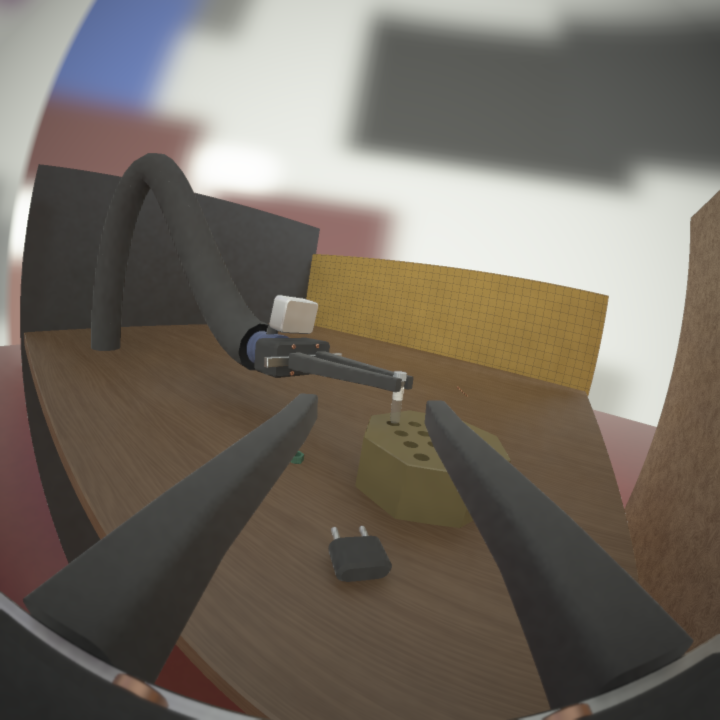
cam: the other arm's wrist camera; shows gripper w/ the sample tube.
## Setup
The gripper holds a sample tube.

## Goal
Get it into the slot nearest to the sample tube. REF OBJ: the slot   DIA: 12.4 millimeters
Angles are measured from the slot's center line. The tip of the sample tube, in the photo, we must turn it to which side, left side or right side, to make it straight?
left
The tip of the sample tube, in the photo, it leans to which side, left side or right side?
right
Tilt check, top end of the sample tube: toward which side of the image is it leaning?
Left
